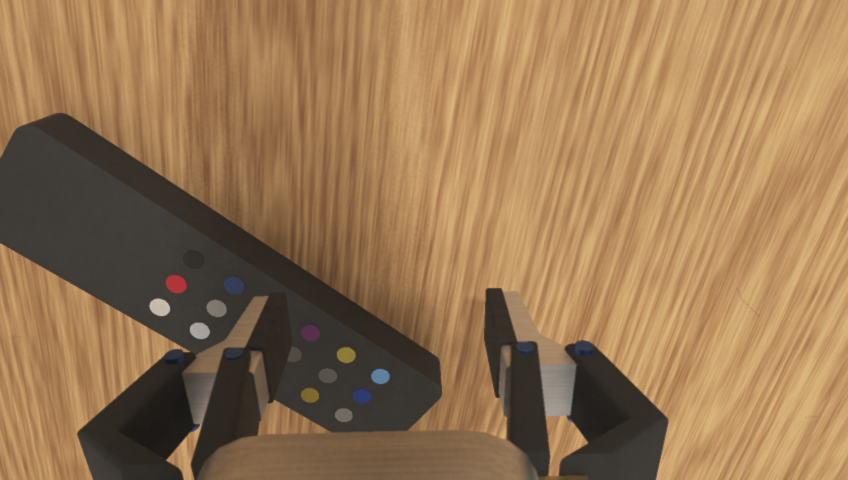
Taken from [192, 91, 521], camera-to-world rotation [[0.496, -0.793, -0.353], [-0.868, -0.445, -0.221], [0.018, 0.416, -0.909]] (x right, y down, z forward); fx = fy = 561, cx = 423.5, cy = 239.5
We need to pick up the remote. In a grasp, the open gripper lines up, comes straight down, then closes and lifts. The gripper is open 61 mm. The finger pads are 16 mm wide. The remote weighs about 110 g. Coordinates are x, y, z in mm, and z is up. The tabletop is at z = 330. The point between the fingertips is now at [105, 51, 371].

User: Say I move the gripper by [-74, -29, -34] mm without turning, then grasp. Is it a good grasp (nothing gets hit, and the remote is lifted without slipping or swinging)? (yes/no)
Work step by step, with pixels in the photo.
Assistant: Open fingertips: [297, 433] and [440, 430]
Their height above the table: 8 mm
Way in: clear.
The fingers overlap it by 10 mm from their tips.
They only catch its edge, so the first finger pushes it aside.
Answer: no
